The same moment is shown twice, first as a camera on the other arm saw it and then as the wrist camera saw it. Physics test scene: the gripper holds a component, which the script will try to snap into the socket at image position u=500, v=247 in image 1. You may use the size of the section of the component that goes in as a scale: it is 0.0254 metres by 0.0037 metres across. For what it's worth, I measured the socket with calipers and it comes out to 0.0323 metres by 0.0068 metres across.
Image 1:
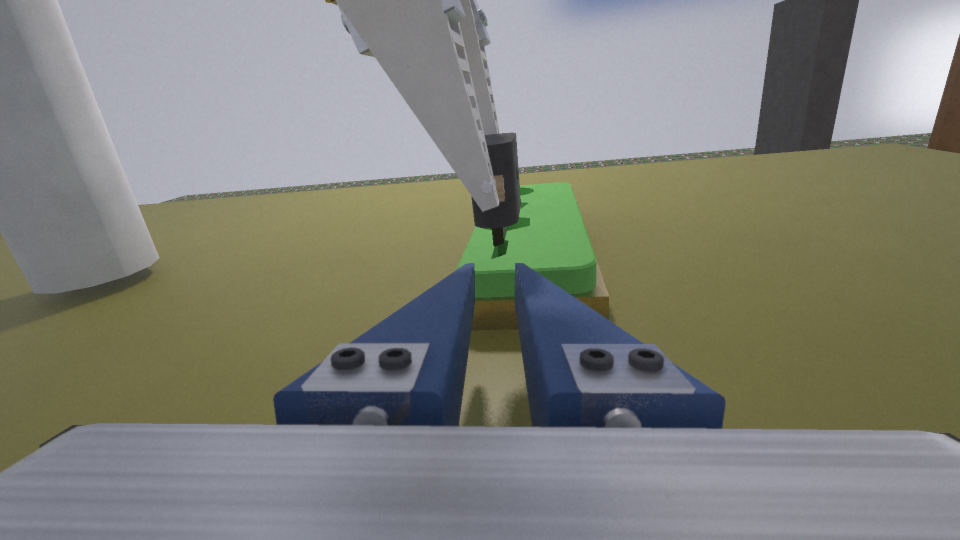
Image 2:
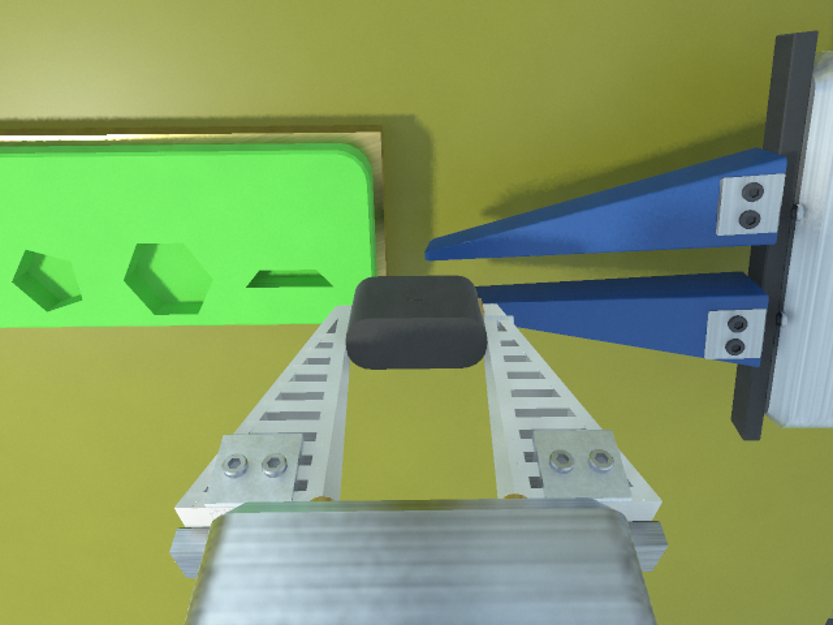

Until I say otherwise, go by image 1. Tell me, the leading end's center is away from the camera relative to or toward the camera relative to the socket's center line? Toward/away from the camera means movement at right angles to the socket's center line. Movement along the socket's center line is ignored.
toward
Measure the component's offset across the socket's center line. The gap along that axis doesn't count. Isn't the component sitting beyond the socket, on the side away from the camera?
No
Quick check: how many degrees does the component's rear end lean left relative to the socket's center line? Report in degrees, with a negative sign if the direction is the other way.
0
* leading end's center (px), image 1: [501, 236]
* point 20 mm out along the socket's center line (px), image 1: [497, 209]
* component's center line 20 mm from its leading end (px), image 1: [496, 185]
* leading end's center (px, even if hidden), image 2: [415, 286]
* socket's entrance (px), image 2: [288, 278]
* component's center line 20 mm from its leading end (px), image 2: [416, 315]
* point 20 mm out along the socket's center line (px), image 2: [277, 303]
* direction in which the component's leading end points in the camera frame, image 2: [-0.01, -0.46, 0.89]
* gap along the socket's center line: 21 mm
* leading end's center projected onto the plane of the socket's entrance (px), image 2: [415, 262]
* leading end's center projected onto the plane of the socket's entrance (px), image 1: [505, 284]
